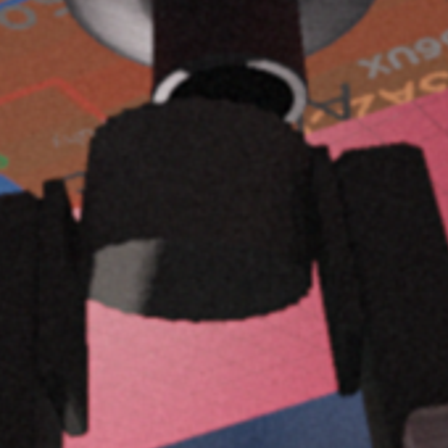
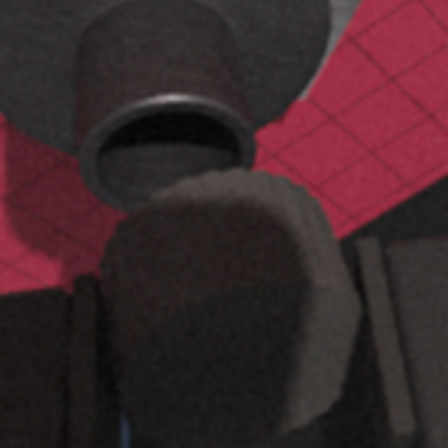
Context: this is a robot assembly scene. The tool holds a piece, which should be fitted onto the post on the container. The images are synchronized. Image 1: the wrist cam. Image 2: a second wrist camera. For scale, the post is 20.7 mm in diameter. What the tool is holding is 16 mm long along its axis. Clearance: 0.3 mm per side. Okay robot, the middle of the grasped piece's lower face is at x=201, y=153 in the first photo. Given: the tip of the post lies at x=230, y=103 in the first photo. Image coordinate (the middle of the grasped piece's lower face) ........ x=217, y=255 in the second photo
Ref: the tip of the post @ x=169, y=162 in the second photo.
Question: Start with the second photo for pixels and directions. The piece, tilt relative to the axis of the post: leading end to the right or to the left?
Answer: left
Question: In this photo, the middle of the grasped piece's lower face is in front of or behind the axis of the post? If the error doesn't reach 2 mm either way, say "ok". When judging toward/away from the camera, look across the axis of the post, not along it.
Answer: behind
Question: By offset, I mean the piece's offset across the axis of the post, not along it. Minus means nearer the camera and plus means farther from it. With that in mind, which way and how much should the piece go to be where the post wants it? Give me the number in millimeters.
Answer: -5.3 mm
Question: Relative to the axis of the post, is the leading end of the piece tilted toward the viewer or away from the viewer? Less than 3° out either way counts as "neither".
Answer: away
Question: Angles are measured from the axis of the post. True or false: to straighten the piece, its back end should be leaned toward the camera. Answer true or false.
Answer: false
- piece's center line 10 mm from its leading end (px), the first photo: x=196, y=233
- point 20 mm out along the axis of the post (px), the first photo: x=238, y=245
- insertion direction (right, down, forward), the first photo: [-0.08, -0.74, 0.66]
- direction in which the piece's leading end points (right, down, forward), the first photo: [0.01, -0.79, 0.61]
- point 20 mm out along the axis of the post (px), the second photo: x=187, y=306
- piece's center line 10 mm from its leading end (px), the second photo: x=236, y=325
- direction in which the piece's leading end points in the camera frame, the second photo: [-0.28, -0.59, 0.76]
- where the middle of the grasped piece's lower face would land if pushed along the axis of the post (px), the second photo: x=206, y=186
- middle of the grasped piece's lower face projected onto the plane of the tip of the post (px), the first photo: x=198, y=81
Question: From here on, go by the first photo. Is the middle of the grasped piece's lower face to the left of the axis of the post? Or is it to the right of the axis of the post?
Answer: left
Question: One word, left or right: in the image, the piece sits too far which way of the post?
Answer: left
